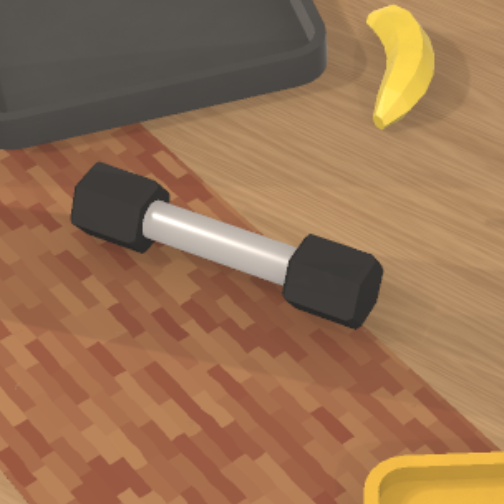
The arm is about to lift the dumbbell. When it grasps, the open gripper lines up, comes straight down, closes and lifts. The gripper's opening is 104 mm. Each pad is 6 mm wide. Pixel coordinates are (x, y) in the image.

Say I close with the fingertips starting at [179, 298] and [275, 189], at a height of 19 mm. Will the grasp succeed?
Yes
